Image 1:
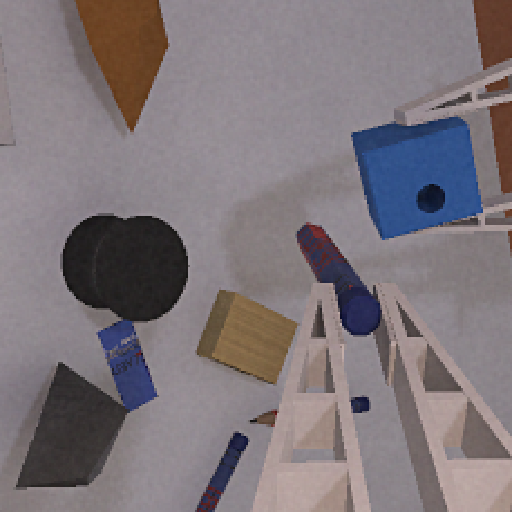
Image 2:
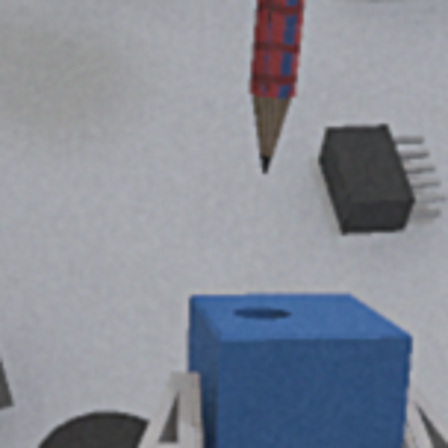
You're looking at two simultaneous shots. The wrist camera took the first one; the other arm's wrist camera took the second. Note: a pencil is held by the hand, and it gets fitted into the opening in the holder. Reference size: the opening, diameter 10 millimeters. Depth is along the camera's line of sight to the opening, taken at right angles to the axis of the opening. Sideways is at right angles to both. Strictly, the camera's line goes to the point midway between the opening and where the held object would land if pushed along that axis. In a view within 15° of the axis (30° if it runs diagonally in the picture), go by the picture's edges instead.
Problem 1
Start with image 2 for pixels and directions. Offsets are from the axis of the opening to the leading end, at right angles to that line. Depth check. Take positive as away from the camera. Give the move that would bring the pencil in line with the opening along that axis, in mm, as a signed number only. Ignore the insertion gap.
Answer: -45.0

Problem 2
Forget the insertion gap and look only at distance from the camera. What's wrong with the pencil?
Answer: Too far from the camera.

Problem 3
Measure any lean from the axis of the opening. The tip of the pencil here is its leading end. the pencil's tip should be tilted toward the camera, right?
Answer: yes

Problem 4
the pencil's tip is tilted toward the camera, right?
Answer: no

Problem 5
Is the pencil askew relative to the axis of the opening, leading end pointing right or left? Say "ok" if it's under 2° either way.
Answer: Left
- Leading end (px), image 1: [303, 226]
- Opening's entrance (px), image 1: [430, 198]
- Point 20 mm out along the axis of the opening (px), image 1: [443, 215]
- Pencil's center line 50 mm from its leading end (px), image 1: [330, 268]
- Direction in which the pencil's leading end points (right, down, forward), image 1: [-0.14, -0.37, 0.92]
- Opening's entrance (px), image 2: [261, 313]
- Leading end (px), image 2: [264, 173]
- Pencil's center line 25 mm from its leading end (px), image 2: [277, 41]
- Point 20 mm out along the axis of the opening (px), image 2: [266, 192]
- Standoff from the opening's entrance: 0.0196 m
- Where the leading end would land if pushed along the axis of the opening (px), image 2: [260, 271]
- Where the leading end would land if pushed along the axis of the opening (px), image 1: [299, 209]
